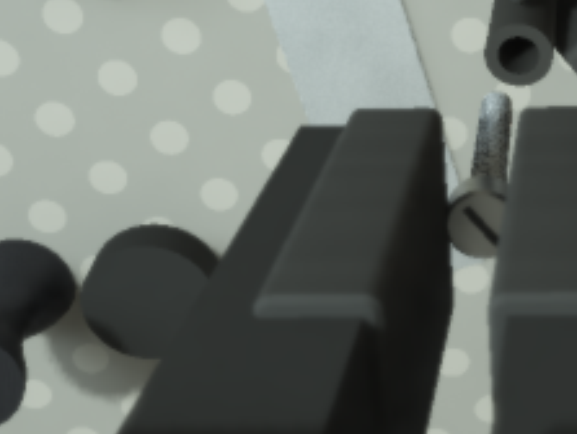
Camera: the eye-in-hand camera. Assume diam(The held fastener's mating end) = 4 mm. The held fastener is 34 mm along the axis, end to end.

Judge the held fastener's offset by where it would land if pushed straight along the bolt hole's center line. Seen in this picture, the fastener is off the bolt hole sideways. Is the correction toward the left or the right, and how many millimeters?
Toward the right, 2 mm

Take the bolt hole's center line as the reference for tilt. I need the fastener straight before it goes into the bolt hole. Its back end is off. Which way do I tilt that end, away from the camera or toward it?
Away from the camera.

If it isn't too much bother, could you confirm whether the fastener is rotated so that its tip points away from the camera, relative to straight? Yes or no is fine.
Yes

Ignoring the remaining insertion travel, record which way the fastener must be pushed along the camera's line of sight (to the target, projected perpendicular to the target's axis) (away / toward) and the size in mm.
Toward, 6 mm

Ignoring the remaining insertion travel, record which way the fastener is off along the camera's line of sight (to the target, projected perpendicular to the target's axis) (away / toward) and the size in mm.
Away, 6 mm
